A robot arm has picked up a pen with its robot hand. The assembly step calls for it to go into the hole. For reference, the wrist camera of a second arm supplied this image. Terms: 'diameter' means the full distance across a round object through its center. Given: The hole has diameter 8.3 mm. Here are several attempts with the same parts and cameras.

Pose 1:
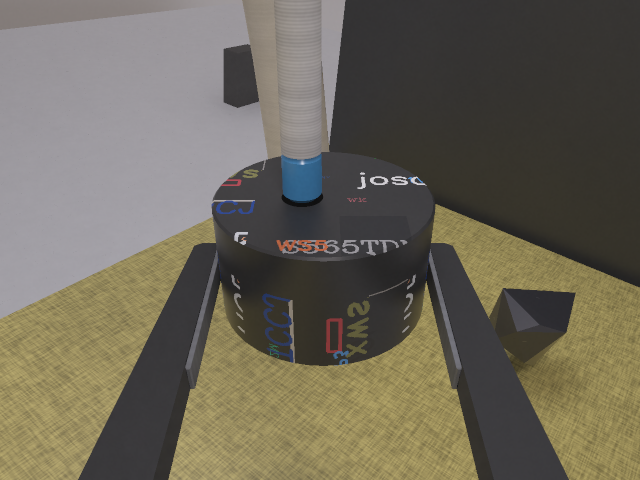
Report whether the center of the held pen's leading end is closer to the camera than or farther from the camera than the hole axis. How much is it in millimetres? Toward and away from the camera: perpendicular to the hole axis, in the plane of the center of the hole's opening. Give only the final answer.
0.0 mm

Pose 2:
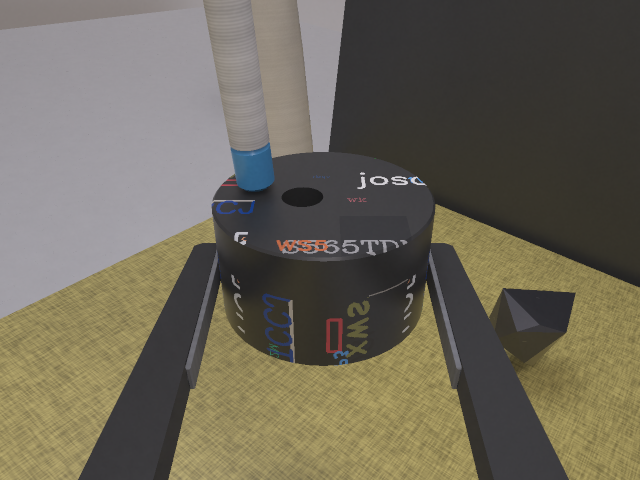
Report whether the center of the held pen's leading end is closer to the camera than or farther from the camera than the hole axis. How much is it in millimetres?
farther, 4.6 mm

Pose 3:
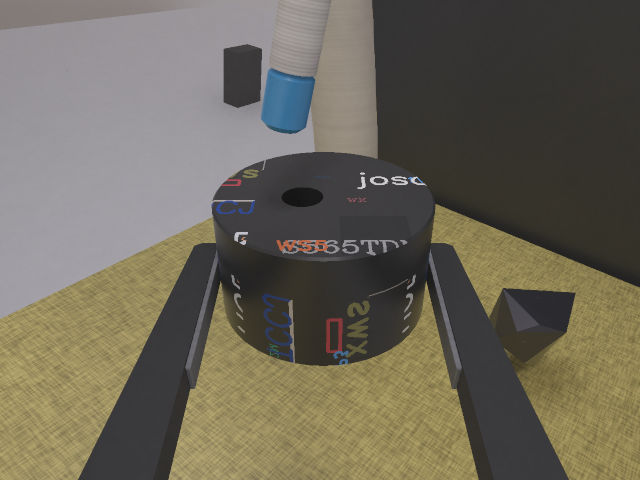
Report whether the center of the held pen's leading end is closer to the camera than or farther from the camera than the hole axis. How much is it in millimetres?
closer, 8.6 mm

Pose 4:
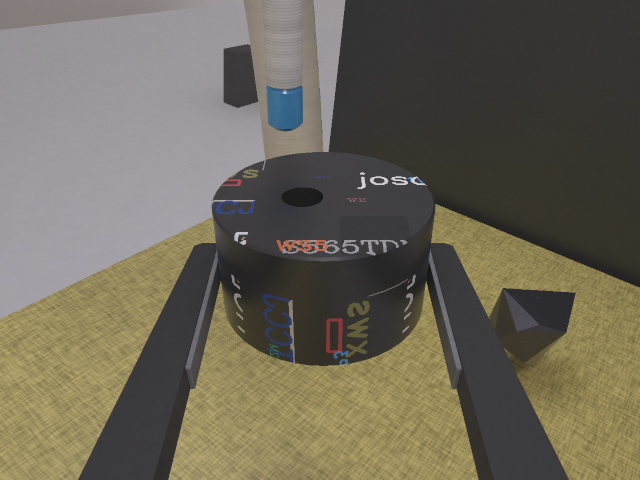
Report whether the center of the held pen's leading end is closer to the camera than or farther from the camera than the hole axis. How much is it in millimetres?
farther, 18.7 mm
